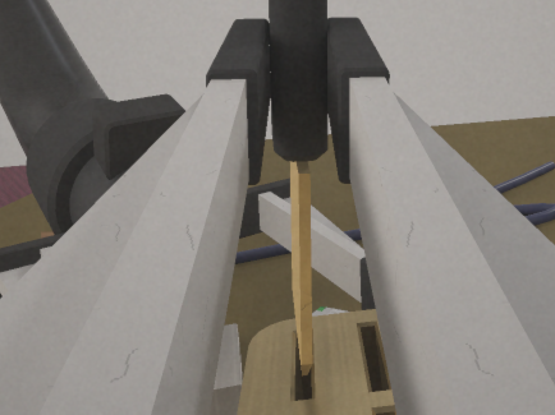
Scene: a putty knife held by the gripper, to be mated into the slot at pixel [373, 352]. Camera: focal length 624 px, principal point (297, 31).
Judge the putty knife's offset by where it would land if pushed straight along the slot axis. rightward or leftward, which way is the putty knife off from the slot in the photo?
leftward
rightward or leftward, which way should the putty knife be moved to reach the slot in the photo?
rightward
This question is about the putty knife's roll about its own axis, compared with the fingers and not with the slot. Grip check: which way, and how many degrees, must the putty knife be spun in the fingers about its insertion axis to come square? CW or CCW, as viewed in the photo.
CW 4°
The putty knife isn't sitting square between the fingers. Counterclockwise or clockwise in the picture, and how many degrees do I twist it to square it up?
Clockwise, 4°
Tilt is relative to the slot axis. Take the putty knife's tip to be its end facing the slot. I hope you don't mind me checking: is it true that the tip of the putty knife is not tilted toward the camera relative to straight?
Yes
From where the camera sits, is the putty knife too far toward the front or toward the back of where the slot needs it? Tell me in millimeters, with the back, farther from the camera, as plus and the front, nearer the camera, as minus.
+1 mm
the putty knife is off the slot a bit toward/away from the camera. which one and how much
away, 1 mm
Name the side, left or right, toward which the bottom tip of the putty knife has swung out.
left
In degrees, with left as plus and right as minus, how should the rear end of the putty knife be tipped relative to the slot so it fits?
+6°
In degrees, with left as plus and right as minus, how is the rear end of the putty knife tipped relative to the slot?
-6°
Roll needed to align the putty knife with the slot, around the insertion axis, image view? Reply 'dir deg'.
cw 4
